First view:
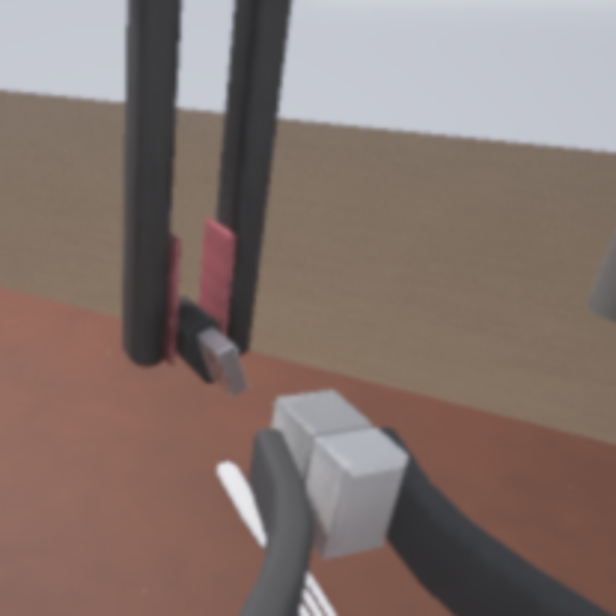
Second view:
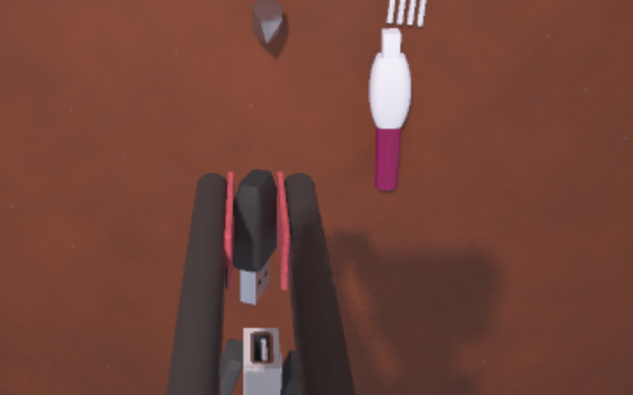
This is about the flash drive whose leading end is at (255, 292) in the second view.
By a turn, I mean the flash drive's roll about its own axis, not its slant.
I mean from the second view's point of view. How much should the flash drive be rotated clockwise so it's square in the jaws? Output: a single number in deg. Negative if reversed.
-22
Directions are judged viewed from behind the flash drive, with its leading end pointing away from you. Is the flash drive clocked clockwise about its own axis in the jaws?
Yes
